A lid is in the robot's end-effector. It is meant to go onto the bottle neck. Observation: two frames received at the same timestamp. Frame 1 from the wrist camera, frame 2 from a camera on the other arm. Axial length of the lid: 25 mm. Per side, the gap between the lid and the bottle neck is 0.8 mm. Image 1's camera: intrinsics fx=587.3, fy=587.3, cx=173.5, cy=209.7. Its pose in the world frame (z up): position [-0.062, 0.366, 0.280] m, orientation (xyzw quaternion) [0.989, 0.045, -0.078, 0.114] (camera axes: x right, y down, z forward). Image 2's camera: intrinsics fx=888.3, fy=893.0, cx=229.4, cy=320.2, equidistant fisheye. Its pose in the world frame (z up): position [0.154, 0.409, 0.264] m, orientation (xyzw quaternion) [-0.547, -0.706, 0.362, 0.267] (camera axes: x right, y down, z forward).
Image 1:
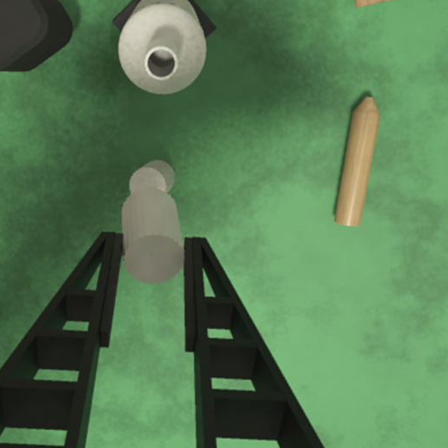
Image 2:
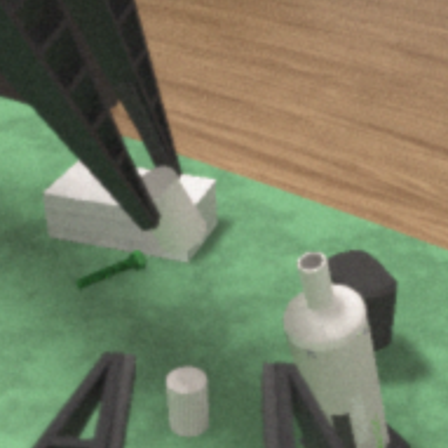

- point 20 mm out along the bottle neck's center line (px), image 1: (160,76)
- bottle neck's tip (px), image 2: (311,261)
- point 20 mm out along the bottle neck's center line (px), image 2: (300,215)
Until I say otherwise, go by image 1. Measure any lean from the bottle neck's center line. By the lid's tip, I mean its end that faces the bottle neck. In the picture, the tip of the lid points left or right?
left
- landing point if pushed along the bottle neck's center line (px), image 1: (150,196)
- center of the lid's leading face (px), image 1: (149,211)
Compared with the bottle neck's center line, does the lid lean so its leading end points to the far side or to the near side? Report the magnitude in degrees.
near side, 8.8°
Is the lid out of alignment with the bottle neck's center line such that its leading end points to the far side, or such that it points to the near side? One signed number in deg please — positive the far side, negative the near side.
-8.8
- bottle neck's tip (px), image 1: (161,63)
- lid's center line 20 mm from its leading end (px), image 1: (153,249)
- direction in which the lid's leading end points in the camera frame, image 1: [-0.09, -0.54, 0.83]
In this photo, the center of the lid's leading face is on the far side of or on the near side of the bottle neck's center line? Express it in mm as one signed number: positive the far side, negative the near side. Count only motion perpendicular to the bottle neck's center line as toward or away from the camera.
43.4
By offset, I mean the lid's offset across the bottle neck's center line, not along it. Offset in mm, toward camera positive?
-43.4 mm
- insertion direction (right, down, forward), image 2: [0.24, 0.70, 0.68]
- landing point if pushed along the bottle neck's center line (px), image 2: (193,260)
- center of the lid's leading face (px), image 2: (184,235)
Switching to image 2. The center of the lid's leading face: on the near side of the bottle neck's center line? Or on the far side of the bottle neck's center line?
far side
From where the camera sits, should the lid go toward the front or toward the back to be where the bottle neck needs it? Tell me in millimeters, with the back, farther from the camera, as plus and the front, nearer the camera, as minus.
-18.7 mm
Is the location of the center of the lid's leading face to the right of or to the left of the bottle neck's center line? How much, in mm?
left, 39.2 mm
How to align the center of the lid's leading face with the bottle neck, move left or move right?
right
